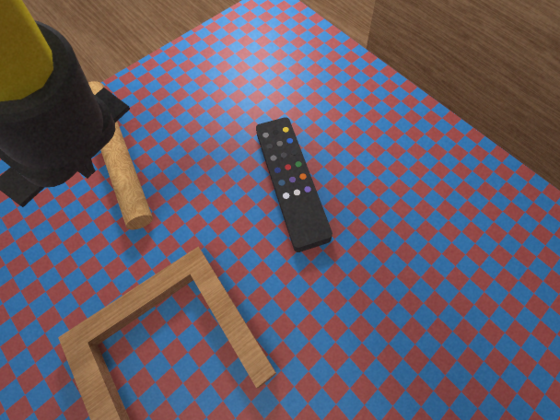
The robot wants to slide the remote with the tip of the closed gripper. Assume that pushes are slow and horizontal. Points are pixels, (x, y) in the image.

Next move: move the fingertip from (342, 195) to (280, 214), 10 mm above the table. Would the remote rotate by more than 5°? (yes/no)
yes
